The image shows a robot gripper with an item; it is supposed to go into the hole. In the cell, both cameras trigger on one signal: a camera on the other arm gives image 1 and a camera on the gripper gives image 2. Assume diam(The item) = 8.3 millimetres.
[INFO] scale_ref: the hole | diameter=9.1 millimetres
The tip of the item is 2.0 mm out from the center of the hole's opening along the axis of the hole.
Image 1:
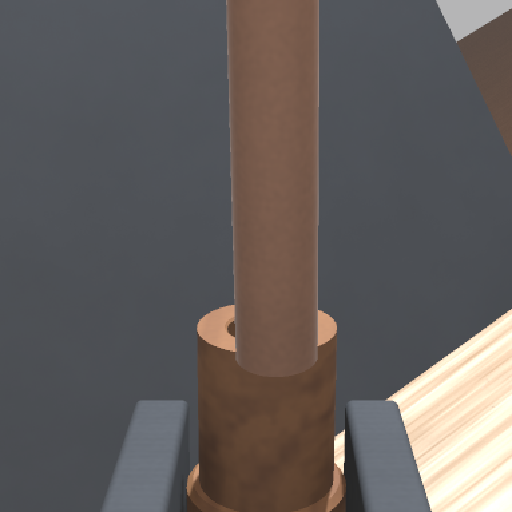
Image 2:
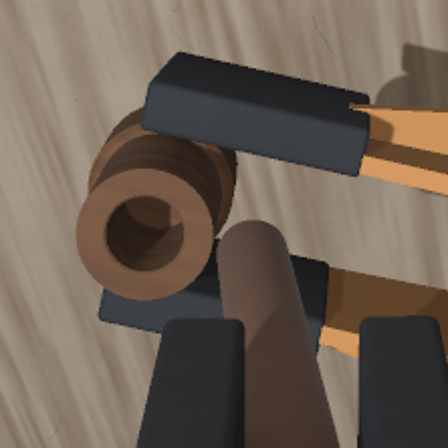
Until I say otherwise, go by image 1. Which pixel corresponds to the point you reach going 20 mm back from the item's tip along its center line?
(274, 167)

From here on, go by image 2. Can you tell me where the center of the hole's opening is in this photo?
(144, 234)

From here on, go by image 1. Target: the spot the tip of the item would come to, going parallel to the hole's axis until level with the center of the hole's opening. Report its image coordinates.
(276, 373)

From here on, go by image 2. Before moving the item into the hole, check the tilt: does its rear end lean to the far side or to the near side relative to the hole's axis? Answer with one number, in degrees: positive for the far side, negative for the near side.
1

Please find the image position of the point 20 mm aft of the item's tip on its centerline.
(264, 317)

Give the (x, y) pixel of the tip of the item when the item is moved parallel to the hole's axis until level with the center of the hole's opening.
(252, 248)

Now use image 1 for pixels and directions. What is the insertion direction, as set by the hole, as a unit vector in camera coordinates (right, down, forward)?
[-0.01, 0.97, 0.24]

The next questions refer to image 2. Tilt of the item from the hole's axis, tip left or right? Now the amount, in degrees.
6 deg left

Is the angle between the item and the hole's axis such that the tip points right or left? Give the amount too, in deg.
6 deg left

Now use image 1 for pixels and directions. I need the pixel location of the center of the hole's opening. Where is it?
(267, 326)

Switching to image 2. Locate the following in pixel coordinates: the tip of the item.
(252, 253)

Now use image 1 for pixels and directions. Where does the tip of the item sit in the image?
(276, 355)

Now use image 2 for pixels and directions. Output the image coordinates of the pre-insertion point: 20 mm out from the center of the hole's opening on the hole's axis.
(124, 289)

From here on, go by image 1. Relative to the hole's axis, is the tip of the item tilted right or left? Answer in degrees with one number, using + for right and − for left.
1

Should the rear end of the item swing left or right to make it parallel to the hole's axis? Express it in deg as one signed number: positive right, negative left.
1

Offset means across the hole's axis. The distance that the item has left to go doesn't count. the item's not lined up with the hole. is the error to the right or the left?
to the right

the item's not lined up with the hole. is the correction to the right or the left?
to the left
